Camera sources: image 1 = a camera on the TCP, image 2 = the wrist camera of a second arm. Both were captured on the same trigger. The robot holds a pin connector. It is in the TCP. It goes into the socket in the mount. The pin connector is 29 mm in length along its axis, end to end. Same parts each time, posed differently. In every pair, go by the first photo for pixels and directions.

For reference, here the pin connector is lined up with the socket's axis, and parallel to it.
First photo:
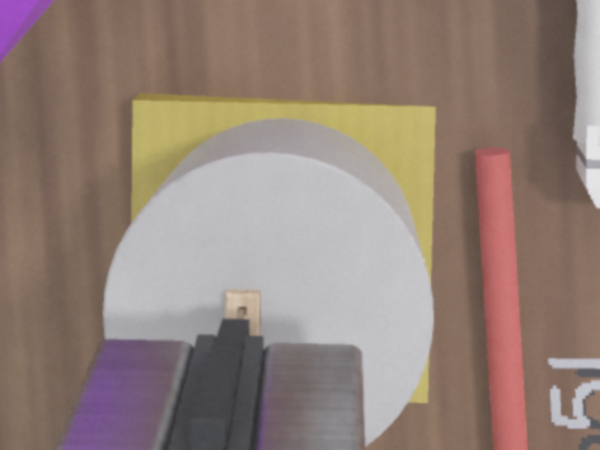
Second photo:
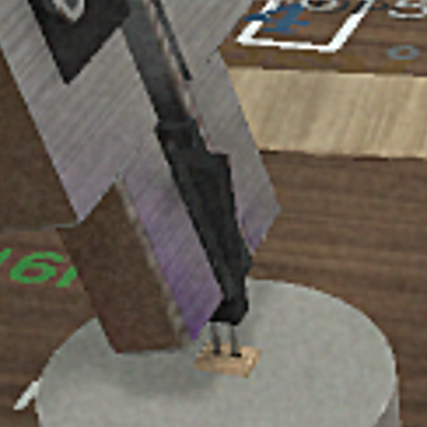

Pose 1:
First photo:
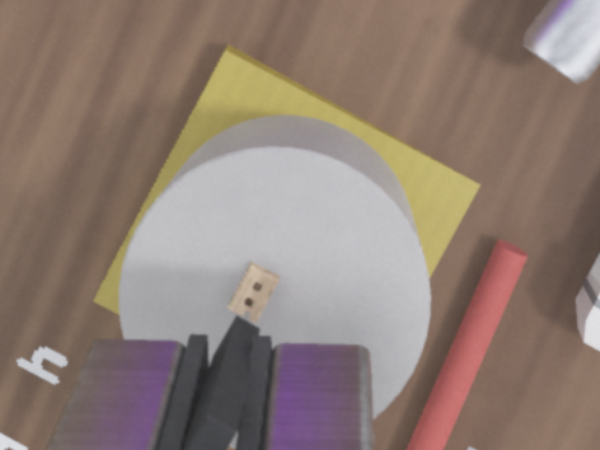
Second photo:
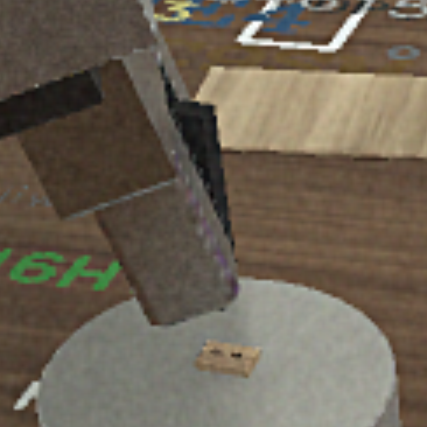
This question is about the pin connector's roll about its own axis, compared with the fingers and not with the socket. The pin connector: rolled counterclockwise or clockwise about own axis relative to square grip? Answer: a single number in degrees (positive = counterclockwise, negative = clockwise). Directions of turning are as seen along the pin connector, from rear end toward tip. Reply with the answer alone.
-29

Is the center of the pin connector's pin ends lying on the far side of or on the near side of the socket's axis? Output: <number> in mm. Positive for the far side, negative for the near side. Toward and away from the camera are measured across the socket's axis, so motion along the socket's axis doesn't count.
1

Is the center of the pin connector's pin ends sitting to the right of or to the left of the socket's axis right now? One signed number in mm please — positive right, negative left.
0

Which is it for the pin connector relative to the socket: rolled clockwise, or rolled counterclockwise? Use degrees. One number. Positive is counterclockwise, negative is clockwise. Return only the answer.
-2

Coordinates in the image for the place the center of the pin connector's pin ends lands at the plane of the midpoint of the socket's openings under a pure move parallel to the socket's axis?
(248, 300)

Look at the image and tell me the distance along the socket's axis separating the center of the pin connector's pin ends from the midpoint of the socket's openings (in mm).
7

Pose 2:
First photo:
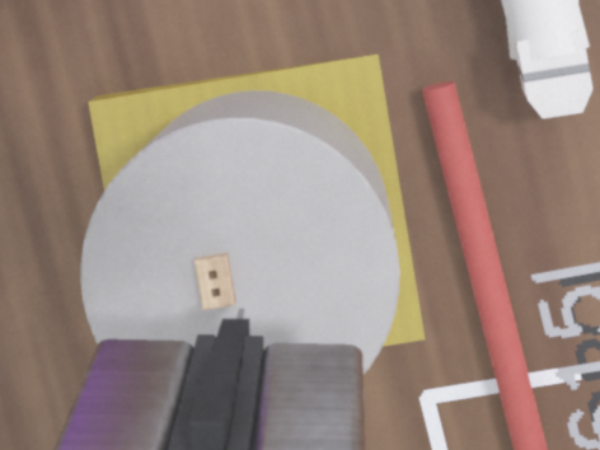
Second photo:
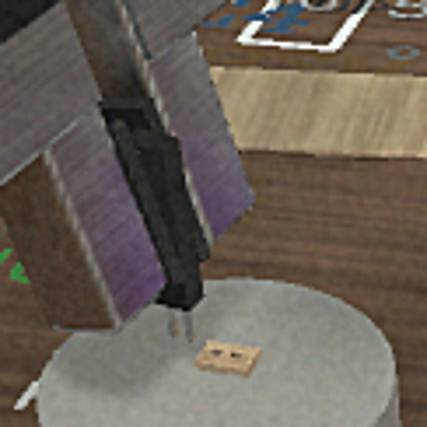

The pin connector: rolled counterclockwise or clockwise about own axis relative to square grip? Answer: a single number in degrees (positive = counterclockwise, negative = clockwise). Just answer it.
0

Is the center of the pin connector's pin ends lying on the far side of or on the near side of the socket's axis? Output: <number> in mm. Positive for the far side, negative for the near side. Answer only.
2

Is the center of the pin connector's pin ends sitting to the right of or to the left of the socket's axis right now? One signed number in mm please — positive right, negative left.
5

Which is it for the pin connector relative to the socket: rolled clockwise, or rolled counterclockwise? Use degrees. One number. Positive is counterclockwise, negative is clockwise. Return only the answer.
-11

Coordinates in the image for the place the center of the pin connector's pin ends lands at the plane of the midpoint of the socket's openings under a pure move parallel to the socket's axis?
(245, 306)

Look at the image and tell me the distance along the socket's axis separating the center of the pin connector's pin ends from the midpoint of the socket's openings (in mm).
4

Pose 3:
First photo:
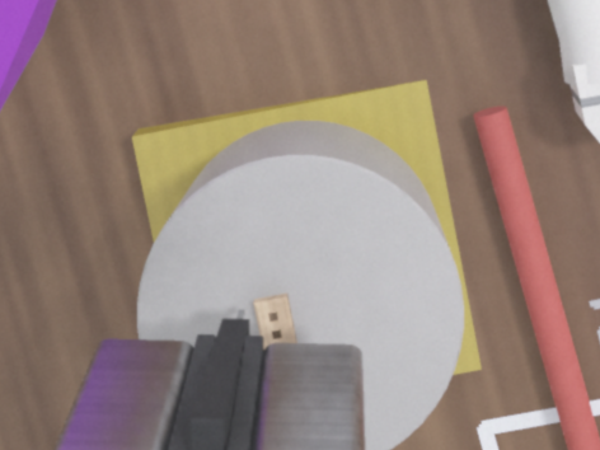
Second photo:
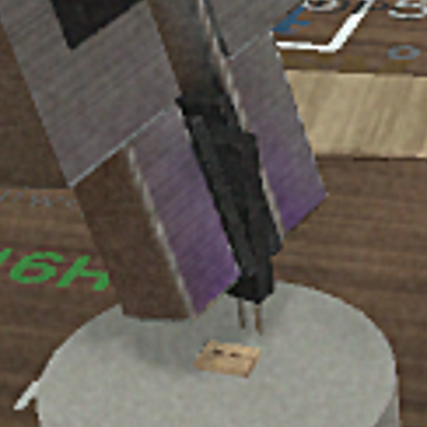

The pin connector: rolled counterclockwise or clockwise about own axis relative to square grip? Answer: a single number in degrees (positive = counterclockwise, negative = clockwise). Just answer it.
0

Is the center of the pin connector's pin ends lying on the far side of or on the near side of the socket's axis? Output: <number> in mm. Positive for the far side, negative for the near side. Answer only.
0

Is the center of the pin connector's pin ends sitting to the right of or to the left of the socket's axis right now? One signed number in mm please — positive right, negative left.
-5

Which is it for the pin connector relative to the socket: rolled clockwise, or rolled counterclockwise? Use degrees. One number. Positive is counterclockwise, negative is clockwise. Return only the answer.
-12

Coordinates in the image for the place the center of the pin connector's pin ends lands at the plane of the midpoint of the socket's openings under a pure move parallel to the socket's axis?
(242, 317)

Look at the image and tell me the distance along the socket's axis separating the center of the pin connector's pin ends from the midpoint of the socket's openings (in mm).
1
